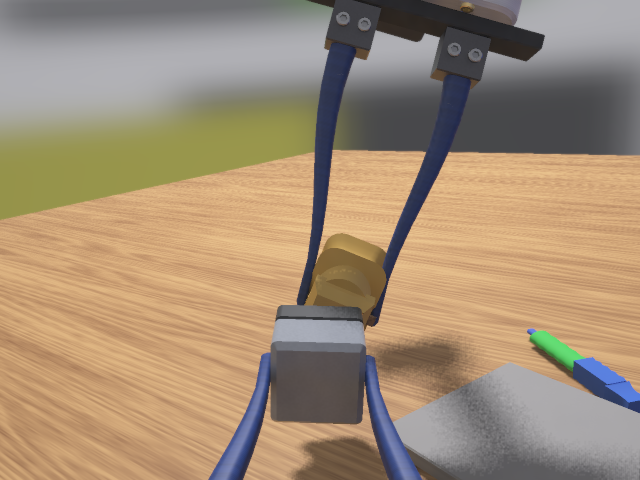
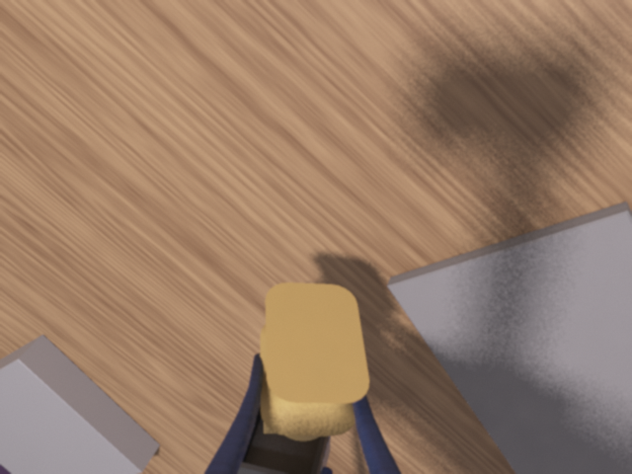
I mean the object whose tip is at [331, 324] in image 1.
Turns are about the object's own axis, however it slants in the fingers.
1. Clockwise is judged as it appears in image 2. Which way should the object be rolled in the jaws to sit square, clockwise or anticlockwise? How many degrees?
clockwise, 5.2°
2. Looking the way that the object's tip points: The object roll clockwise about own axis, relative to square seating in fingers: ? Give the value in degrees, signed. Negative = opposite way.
-5.2
